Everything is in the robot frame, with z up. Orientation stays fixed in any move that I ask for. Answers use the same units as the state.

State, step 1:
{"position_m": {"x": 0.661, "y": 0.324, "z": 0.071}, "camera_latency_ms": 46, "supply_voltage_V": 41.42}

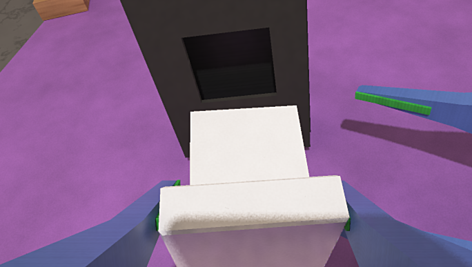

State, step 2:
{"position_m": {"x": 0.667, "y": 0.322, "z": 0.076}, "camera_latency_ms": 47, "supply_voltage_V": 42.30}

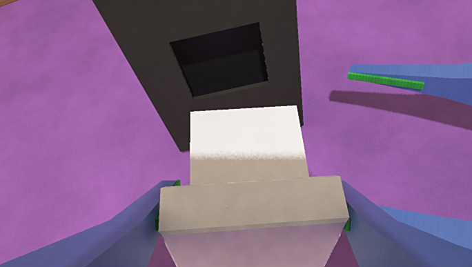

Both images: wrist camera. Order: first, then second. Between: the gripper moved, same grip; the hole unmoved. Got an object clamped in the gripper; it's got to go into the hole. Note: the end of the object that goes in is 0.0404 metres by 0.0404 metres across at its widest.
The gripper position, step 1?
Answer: {"x": 0.661, "y": 0.324, "z": 0.071}

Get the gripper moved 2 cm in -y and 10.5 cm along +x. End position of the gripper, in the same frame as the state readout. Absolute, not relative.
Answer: {"x": 0.772, "y": 0.302, "z": 0.076}

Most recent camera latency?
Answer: 47 ms
